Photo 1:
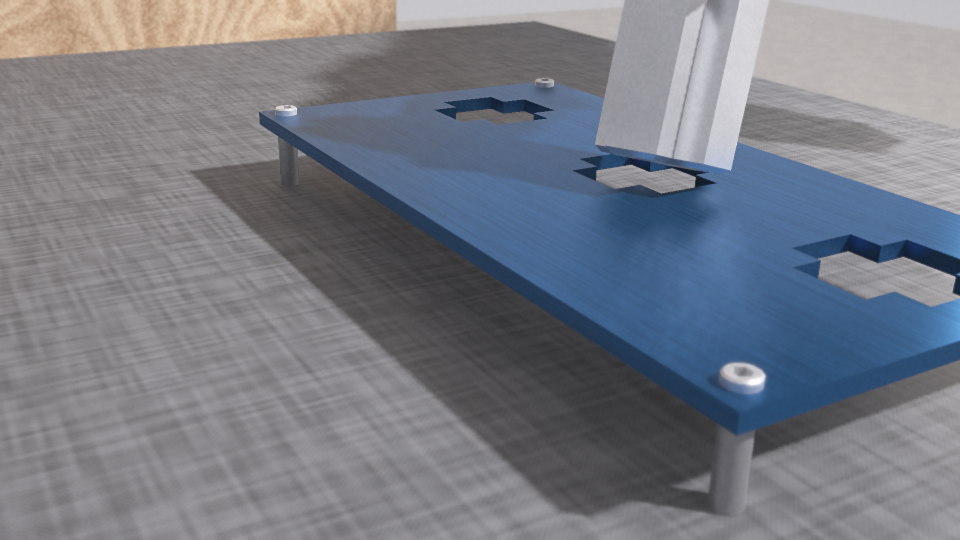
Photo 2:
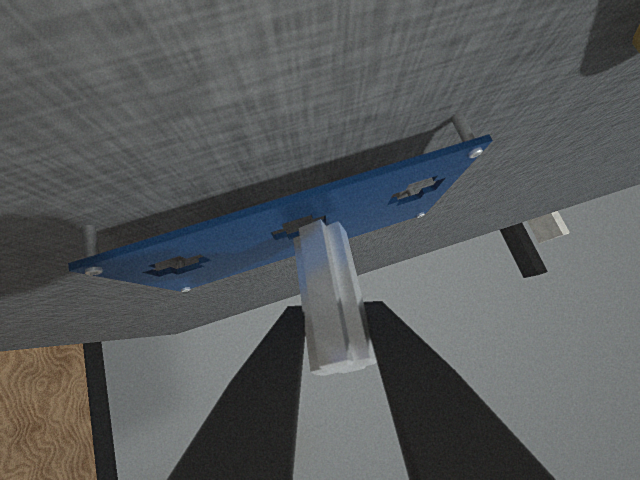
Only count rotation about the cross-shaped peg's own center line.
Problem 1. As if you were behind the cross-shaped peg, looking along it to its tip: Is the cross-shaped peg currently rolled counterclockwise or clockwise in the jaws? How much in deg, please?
counterclockwise, 21°

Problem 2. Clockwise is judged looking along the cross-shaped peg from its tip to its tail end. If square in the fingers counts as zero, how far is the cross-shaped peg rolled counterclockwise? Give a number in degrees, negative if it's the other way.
-21

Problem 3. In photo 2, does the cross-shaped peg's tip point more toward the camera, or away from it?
away

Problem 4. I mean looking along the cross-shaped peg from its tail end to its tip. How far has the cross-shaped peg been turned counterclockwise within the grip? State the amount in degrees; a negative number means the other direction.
21
